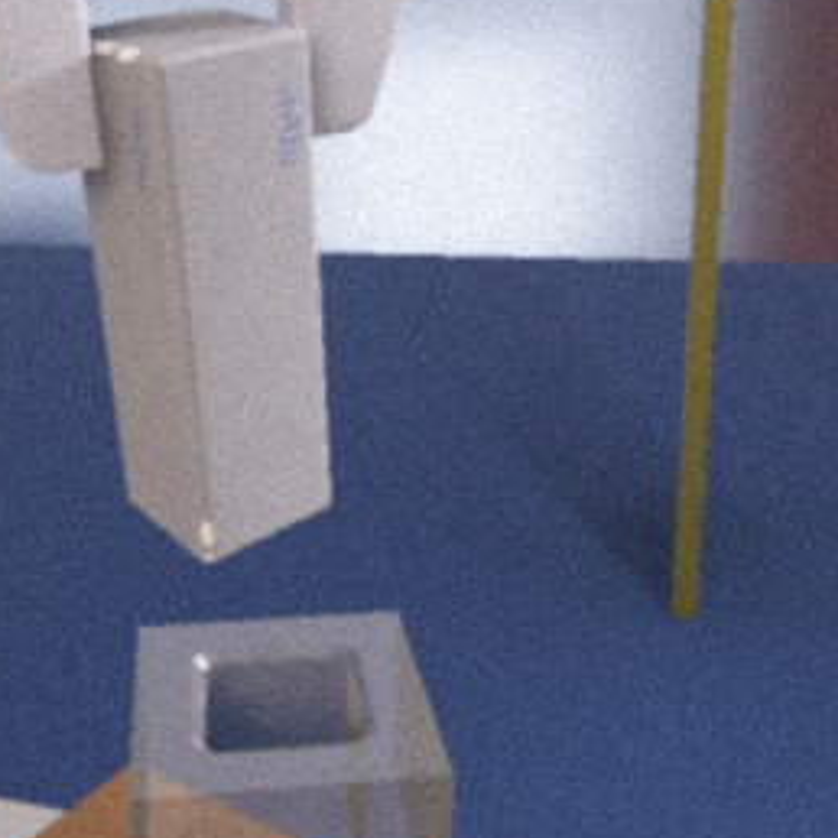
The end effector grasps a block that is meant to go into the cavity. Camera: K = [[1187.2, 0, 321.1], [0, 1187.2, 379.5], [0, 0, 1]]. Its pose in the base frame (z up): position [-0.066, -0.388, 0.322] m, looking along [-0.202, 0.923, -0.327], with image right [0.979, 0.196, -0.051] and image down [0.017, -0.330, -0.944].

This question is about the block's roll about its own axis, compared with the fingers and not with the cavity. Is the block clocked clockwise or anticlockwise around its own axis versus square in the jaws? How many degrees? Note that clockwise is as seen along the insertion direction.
Anticlockwise, 16°

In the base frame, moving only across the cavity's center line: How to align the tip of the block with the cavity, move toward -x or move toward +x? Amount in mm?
+x, 4.3 mm

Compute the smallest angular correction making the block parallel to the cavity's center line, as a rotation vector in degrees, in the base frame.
[-9, 1, 0]

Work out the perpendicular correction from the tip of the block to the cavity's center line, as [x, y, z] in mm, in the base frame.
[4.3, 4.3, -0.2]

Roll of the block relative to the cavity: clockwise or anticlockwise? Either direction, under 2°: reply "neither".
Anticlockwise

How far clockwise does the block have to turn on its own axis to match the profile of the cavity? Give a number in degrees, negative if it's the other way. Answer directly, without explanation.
31

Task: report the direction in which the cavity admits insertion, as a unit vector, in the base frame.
[-0.05, -0.01, -1.00]

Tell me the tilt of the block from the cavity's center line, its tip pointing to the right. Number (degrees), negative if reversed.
3

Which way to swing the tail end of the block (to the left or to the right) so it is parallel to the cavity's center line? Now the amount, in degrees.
Right, 3°

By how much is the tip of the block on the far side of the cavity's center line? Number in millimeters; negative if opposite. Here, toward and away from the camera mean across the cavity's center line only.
-3.0

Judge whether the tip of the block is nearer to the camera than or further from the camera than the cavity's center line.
Nearer

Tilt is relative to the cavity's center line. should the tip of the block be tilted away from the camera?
no

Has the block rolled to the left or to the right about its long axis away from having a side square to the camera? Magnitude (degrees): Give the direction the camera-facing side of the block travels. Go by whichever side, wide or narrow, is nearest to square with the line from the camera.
Right, 31°
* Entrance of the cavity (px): (280, 693)
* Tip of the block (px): (229, 503)
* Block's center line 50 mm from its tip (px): (183, 37)
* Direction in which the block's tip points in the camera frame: [0.04, 0.88, 0.47]
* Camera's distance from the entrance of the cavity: 14.6 cm
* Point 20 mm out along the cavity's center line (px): (277, 542)
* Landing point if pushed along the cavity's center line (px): (235, 710)
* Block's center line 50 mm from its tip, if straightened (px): (213, 25)
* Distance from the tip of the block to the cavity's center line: 6.1 mm
